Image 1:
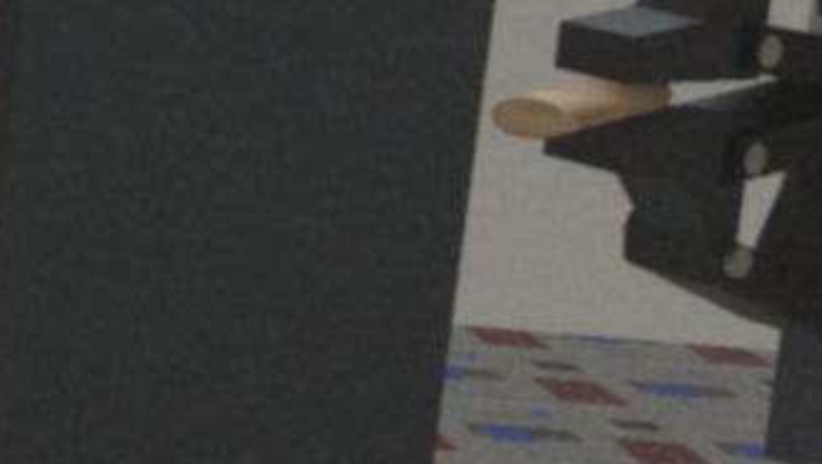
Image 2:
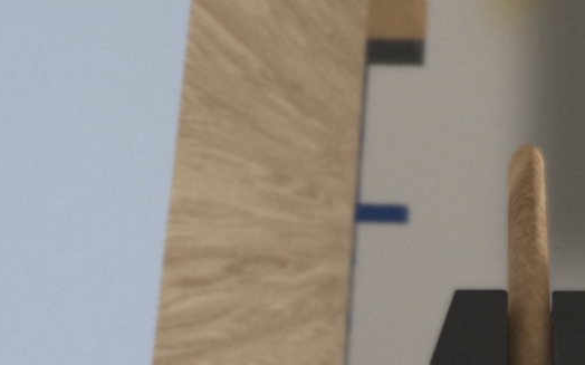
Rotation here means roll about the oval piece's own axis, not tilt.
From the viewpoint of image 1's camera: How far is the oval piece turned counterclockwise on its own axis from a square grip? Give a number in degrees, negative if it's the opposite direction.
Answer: 4
